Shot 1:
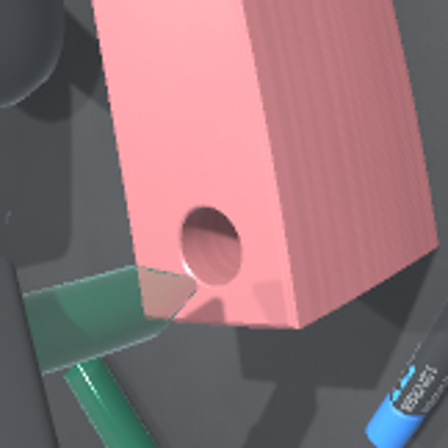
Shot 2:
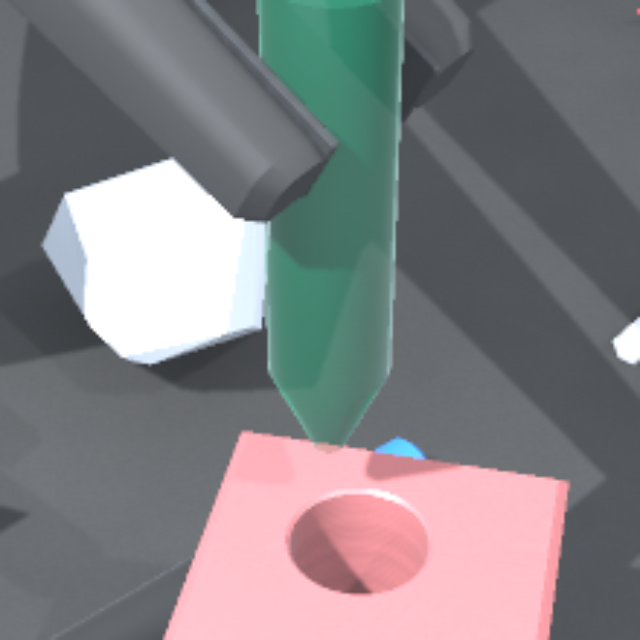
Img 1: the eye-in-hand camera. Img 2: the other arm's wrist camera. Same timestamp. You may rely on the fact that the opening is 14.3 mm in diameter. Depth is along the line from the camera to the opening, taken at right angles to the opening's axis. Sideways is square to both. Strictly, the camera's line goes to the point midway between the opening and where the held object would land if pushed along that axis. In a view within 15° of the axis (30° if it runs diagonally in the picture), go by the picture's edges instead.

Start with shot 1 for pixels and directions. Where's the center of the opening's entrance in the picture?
(208, 247)
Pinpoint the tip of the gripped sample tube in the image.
(190, 285)
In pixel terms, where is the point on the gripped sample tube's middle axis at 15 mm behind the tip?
(117, 309)
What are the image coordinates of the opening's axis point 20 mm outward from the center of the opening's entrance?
(116, 279)
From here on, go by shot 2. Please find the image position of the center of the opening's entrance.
(359, 539)
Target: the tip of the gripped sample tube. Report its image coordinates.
(329, 442)
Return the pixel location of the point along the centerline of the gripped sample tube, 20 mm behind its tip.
(329, 287)
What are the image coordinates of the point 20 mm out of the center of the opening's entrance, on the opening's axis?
(367, 391)
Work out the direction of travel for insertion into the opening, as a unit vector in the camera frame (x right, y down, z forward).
[-0.08, 0.78, 0.62]
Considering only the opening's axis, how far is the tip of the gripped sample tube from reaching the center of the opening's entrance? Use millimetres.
9.1 mm
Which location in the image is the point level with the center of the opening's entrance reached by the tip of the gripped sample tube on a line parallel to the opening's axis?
(326, 507)
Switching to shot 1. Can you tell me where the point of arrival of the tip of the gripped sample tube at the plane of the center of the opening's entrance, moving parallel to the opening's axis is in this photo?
(230, 269)
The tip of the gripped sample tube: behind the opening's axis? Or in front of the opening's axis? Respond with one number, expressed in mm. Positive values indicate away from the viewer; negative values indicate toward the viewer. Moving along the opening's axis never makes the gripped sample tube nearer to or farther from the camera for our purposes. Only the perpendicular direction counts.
-3.0
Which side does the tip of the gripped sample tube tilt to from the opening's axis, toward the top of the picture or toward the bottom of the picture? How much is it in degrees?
1.4° down
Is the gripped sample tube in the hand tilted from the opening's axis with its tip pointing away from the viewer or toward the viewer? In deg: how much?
1.5° away
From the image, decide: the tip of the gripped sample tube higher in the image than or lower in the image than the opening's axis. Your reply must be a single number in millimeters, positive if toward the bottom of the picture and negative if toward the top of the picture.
4.8
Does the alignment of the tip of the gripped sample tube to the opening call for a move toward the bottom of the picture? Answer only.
no
